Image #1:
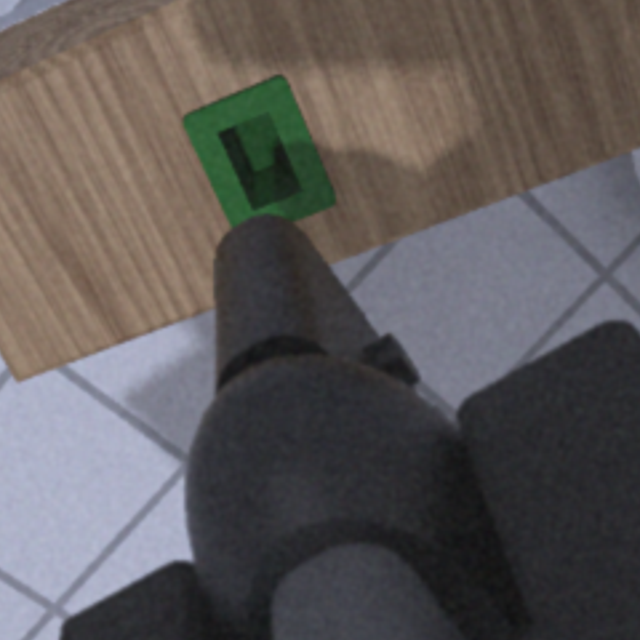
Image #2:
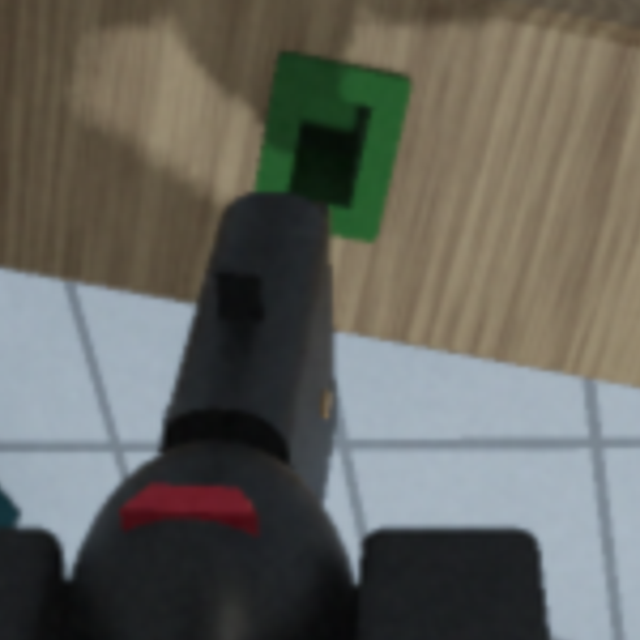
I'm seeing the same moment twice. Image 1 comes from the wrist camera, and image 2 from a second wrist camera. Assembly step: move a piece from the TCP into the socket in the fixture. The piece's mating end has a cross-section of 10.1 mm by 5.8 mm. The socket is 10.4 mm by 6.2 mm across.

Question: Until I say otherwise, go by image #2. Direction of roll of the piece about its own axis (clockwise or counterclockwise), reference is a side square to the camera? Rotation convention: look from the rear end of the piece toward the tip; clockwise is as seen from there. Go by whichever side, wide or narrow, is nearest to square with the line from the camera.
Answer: Counterclockwise
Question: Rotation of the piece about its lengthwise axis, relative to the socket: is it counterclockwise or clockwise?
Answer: Counterclockwise
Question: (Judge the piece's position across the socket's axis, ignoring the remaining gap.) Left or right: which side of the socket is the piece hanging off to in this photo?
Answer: left
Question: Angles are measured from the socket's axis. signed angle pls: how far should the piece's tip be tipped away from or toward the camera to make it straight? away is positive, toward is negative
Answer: +5.1°
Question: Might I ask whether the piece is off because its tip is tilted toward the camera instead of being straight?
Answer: Yes
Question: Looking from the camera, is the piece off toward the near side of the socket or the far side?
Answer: Near side
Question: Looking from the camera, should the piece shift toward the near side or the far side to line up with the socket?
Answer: Far side
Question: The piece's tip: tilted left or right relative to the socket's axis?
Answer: Right
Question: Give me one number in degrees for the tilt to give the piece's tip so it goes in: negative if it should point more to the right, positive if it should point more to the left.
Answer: +3.0°
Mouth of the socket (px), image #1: x=260, y=162
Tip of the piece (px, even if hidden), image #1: x=306, y=281
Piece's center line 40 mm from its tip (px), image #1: x=357, y=514
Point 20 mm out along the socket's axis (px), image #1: x=268, y=236
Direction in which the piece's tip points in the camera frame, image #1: [0.06, -0.35, 0.94]
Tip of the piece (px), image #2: x=298, y=243
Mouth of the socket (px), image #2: x=328, y=152
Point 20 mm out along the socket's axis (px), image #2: x=320, y=255
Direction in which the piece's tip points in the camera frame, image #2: [0.08, -0.68, 0.73]
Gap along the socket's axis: 25.1 mm
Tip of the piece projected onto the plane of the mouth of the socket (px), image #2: x=312, y=113
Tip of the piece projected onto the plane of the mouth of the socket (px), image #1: x=290, y=181
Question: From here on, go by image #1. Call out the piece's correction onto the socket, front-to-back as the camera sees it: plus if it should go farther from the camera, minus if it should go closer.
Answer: -2.7 mm
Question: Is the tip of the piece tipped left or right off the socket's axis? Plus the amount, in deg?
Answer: Left, 1.0°
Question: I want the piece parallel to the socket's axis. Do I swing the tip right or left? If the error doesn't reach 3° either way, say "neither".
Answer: neither
